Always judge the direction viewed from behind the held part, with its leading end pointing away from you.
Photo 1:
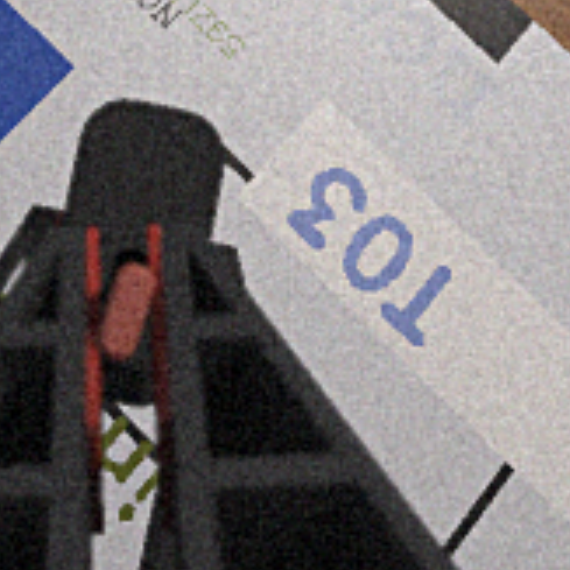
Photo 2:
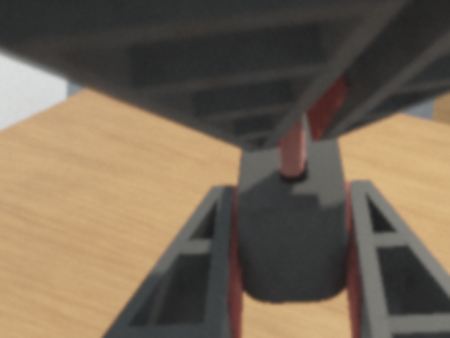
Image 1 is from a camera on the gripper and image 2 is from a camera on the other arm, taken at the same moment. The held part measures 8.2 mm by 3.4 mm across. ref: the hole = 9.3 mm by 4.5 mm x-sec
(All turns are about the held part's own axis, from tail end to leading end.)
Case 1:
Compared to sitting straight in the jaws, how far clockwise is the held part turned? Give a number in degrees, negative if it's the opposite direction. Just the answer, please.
20.2
